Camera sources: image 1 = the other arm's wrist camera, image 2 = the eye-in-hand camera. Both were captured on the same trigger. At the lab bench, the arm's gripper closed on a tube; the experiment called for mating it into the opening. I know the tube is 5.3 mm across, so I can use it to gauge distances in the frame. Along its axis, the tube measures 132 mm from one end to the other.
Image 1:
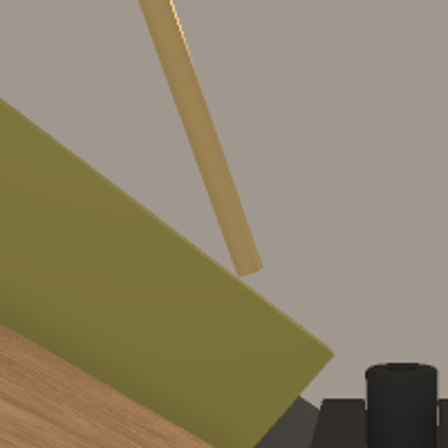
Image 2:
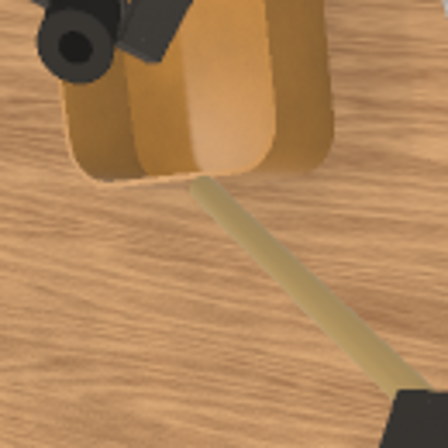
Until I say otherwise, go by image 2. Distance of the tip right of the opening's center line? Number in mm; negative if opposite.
25.4
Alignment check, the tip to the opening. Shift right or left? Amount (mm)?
left, 25.4 mm
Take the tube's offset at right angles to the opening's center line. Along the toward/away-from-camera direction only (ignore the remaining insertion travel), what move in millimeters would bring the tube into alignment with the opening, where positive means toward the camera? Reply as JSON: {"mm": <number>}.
{"mm": 16.7}
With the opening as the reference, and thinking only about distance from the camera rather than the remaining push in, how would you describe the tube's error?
Further from the camera than the target
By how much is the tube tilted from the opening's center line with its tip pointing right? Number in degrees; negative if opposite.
-17
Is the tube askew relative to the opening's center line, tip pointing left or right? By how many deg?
left, 17 degrees
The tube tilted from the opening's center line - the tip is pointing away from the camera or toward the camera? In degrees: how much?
away, 5 degrees
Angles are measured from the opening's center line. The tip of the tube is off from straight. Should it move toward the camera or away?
toward
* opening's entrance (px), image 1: (401, 368)
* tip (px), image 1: (250, 271)
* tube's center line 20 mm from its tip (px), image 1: (213, 166)
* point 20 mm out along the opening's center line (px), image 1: (401, 260)
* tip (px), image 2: (203, 189)
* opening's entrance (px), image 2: (75, 47)
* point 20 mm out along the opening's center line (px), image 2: (66, 79)
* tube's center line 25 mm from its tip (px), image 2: (249, 234)
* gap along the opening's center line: 17.8 mm
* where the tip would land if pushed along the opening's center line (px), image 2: (202, 156)
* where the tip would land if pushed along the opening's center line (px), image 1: (255, 362)
